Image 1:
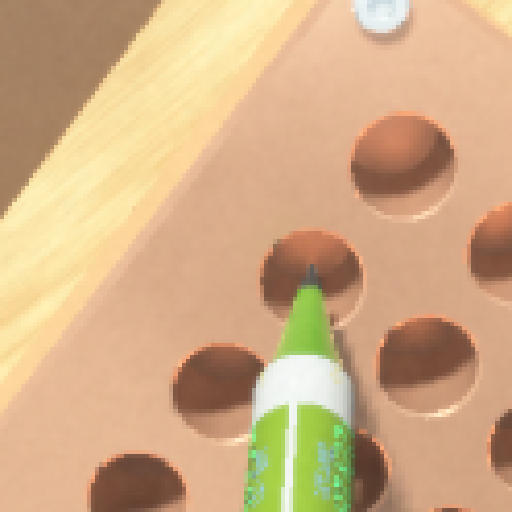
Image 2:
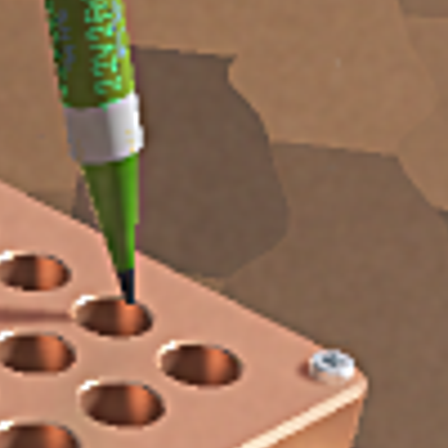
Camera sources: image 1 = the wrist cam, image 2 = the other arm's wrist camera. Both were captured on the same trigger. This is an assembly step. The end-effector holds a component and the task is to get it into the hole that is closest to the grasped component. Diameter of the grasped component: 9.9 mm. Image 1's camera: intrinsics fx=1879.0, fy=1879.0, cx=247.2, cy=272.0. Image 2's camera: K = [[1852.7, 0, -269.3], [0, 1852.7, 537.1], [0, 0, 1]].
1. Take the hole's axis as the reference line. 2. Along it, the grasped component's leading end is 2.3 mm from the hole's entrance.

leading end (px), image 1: (312, 268)
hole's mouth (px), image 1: (312, 282)
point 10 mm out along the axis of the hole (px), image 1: (315, 308)
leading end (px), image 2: (129, 304)
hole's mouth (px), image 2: (112, 315)
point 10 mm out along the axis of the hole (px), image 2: (122, 255)
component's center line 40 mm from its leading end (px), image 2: (88, 36)
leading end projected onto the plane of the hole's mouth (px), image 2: (127, 317)
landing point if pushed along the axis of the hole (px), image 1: (311, 263)
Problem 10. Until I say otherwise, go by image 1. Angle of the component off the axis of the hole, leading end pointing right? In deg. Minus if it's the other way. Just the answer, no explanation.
+6
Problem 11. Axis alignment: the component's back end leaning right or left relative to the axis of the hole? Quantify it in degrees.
left, 6 deg
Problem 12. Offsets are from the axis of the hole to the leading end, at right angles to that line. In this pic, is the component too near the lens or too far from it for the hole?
Too near
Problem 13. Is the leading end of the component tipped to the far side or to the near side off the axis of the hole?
near side
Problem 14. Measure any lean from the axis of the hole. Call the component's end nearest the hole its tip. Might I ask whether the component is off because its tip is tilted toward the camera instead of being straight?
Yes
